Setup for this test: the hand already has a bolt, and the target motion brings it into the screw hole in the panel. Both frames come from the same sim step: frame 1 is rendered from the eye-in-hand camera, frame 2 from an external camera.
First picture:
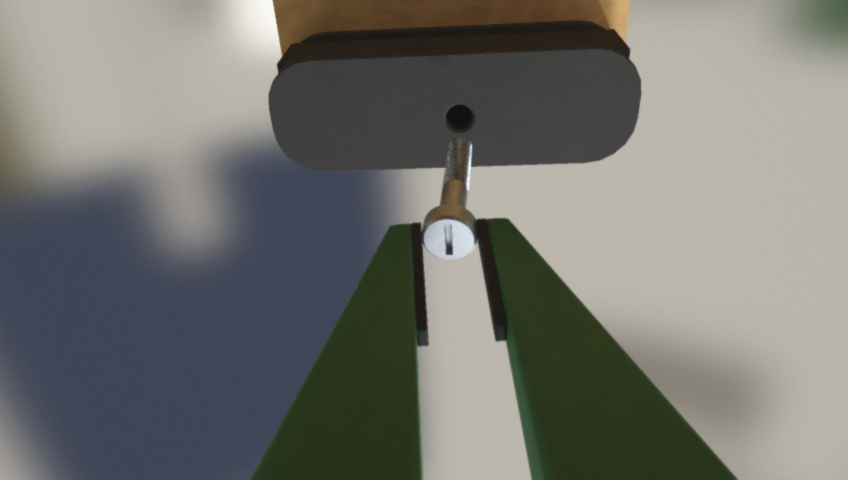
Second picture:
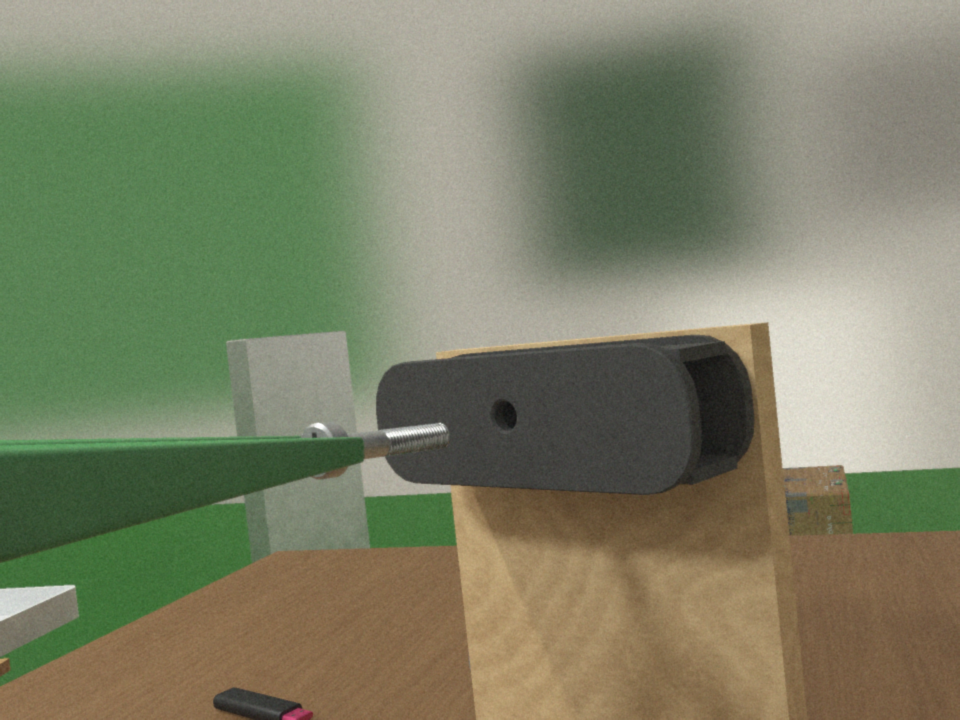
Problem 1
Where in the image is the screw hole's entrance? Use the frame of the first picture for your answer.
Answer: (459, 118)

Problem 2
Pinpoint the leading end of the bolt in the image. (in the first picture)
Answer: (460, 147)

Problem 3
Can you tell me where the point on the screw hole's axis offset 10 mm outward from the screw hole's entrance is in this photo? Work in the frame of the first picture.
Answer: (459, 132)

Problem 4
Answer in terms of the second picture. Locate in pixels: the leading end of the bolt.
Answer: (441, 435)

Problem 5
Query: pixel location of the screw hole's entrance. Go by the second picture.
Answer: (503, 416)

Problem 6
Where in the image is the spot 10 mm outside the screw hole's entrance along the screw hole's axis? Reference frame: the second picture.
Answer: (476, 422)

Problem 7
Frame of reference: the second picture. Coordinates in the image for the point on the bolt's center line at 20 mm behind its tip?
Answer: (379, 443)

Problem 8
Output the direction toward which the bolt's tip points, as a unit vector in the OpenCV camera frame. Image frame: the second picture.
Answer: [0.63, -0.02, 0.77]

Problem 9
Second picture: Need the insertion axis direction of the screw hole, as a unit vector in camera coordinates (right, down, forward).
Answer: [0.69, -0.10, 0.72]

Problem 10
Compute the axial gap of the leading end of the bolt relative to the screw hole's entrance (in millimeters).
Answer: 22.1 mm

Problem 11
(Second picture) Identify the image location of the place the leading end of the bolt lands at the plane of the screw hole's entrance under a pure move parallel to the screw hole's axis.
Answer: (504, 422)

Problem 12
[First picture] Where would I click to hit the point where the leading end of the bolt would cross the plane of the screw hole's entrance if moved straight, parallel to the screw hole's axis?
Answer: (459, 113)

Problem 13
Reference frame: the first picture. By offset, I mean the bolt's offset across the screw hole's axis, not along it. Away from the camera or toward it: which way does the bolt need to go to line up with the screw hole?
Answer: away

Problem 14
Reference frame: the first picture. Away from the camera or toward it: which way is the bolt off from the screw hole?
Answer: toward

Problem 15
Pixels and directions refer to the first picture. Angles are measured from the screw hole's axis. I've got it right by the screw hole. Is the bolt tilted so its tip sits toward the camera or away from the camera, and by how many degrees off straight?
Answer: Tip toward the camera, 4.1°

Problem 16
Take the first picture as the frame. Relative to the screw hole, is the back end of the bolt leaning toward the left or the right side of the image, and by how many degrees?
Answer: Toward the left side, 4.5 degrees

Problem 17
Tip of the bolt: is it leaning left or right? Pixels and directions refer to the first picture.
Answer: Right.

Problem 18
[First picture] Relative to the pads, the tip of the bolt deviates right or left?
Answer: Right

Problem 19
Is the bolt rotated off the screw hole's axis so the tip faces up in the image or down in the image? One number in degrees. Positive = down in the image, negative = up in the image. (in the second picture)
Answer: 3.4

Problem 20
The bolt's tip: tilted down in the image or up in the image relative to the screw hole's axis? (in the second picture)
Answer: Down
